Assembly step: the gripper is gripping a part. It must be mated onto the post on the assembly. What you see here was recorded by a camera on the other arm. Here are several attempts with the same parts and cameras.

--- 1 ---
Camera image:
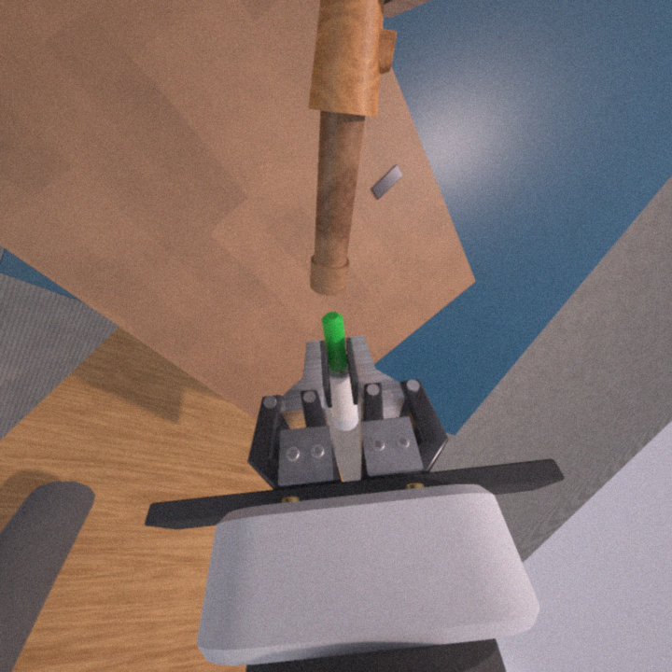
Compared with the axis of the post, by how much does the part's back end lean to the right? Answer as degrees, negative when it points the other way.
10.8
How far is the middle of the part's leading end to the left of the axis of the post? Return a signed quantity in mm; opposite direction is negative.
0
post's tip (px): x=331, y=315

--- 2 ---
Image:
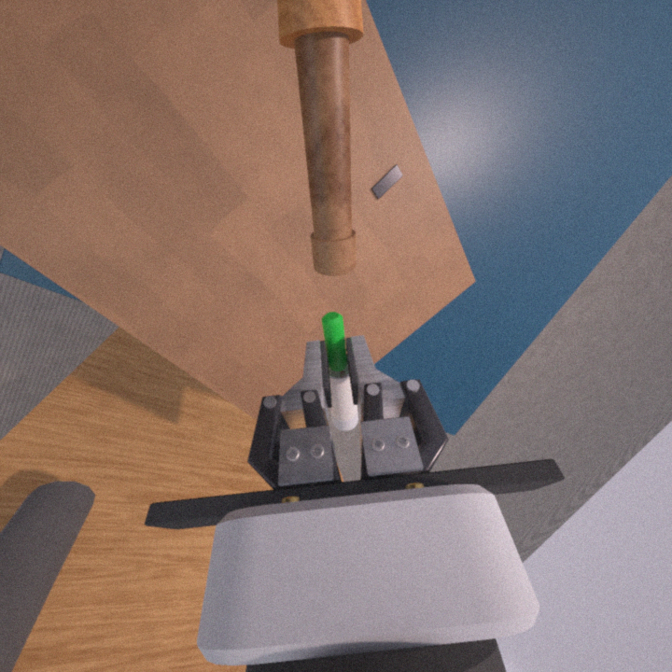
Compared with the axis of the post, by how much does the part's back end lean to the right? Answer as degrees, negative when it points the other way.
2.5
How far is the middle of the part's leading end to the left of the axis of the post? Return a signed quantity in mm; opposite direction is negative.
-4
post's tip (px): x=331, y=315
